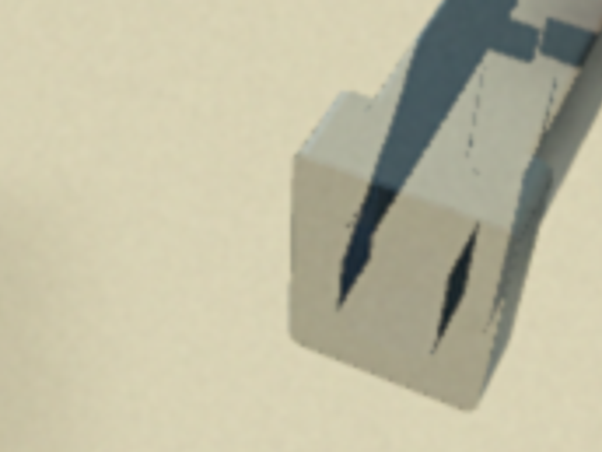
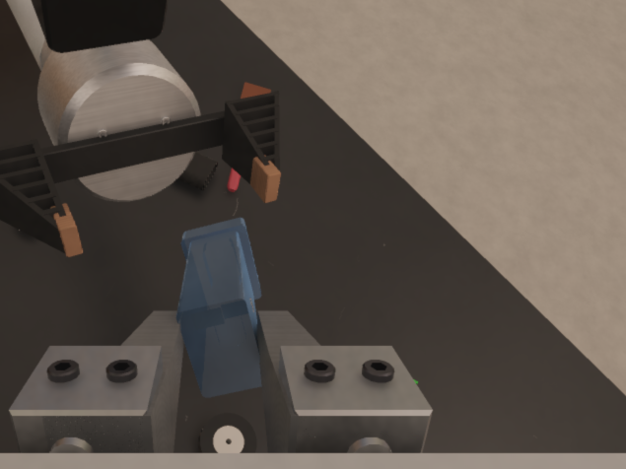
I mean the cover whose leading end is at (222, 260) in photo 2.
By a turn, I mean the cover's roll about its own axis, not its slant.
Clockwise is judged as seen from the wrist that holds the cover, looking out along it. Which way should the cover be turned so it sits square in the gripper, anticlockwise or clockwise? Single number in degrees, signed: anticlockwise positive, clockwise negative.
-14
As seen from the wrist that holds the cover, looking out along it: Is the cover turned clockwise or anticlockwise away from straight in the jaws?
Anticlockwise
